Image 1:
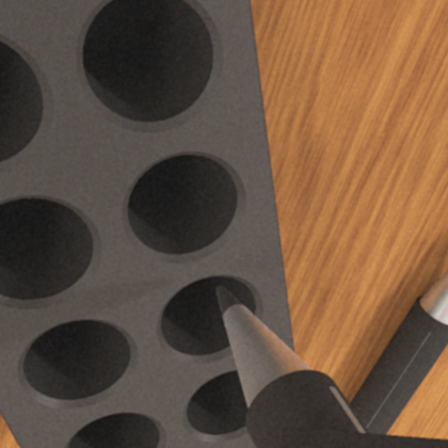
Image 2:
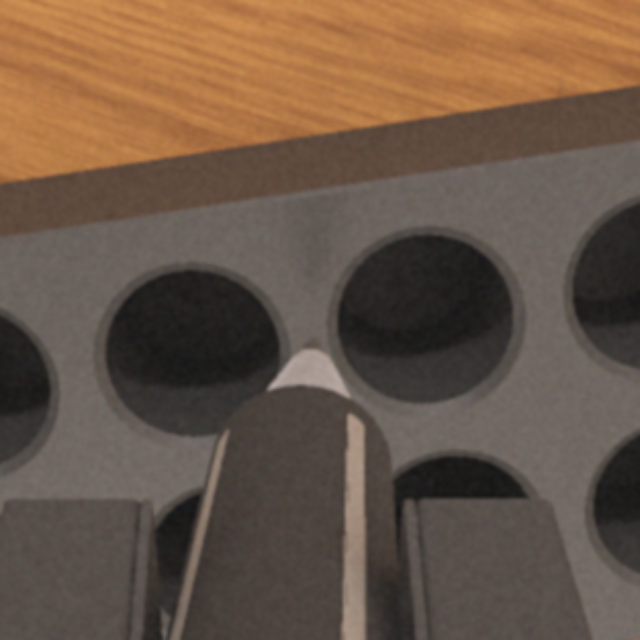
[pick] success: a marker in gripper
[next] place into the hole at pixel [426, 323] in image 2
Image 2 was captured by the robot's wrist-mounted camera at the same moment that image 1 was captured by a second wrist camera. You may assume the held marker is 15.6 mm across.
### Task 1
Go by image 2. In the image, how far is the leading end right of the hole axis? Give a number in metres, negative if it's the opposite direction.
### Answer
-0.013

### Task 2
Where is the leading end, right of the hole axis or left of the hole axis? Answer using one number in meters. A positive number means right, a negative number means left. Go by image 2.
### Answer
-0.013

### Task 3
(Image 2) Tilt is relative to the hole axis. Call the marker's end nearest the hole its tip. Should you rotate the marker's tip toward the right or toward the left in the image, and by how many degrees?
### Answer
Toward the left, 3°

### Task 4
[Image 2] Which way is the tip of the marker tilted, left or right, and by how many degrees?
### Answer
Right, 3 degrees
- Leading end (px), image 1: [219, 289]
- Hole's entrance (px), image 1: [211, 320]
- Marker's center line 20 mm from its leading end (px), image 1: [258, 352]
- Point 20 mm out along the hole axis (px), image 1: [246, 385]
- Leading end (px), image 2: [313, 344]
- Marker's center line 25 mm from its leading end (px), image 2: [305, 427]
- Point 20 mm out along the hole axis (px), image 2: [446, 380]
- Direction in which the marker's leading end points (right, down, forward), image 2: [0.06, -0.30, 0.95]
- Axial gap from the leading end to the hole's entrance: 0.007 m
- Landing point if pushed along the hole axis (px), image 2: [311, 326]
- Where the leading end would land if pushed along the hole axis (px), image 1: [208, 269]
